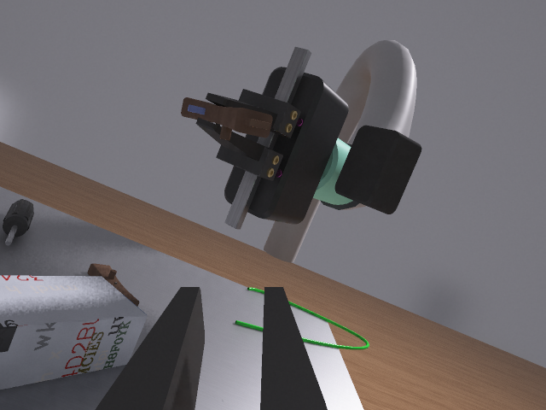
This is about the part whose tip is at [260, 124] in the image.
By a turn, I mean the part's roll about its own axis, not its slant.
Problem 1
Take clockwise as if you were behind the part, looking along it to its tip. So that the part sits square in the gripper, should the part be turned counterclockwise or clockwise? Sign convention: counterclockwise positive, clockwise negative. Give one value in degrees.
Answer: 10.2
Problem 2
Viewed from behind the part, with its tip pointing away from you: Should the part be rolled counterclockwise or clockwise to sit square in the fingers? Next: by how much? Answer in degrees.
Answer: 10.2° counterclockwise
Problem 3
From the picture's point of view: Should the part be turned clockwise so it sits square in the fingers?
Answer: yes
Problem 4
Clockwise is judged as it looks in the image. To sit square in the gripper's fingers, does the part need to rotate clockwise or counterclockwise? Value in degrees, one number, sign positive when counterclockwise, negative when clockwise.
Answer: -10.2
